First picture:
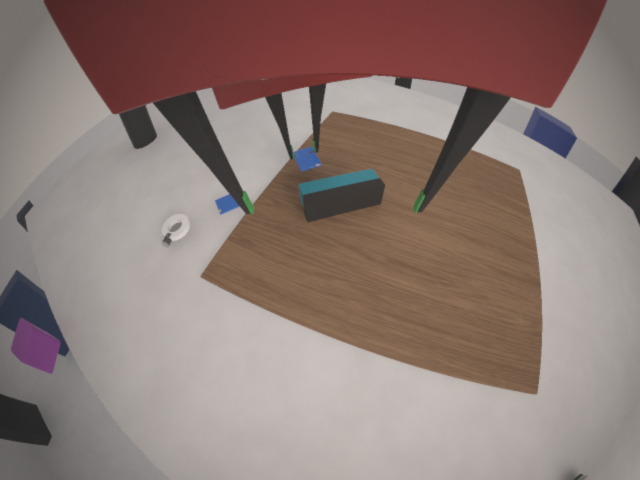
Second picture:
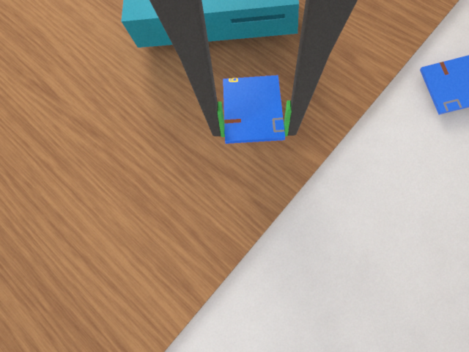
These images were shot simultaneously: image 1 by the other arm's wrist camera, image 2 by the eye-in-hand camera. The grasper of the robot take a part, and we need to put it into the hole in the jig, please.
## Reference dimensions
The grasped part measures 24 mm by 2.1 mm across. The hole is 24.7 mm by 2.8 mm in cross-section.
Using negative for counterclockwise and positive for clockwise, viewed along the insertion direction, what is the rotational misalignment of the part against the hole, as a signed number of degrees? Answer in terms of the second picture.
+5°
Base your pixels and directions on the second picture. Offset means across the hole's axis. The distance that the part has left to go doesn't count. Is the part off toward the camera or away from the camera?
away from the camera
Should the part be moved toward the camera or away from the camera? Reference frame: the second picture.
toward the camera
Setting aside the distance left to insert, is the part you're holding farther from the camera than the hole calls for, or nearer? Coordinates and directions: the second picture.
Farther
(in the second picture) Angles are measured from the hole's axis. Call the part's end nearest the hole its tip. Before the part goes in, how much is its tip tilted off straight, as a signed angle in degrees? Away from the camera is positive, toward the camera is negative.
+10°
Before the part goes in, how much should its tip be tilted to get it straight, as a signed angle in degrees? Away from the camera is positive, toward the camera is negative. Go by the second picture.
-10°
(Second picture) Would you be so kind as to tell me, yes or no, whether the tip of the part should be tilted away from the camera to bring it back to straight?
No
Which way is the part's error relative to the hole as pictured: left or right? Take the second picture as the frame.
Left
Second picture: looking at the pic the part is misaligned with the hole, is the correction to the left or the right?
to the right
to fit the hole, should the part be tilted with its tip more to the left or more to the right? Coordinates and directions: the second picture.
right
